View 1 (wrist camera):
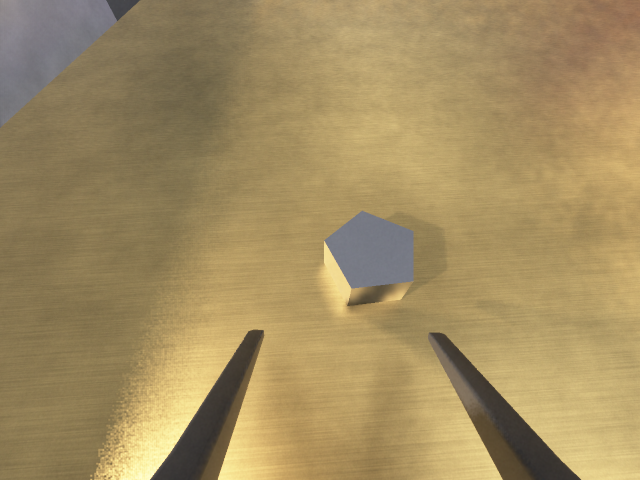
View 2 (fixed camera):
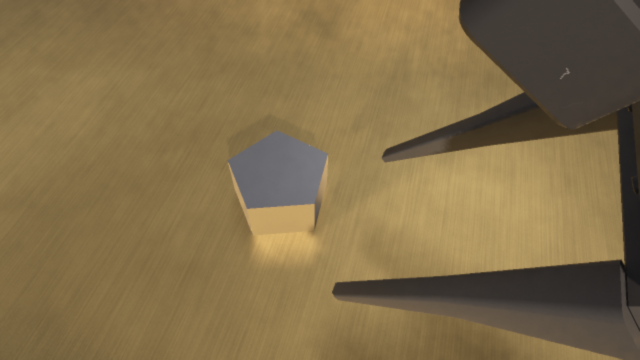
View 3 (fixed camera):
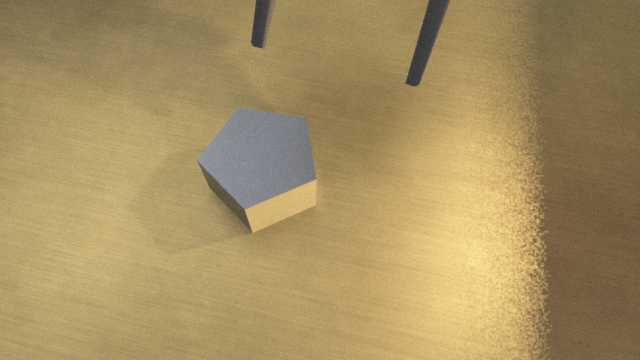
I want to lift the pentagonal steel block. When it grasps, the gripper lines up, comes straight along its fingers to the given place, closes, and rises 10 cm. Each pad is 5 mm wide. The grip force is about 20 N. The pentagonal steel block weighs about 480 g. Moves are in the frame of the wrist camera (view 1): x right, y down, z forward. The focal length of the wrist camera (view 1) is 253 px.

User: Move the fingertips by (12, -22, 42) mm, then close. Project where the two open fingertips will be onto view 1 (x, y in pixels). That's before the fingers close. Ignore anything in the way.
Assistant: (298, 272) and (418, 274)

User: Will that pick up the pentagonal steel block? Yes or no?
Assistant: Yes
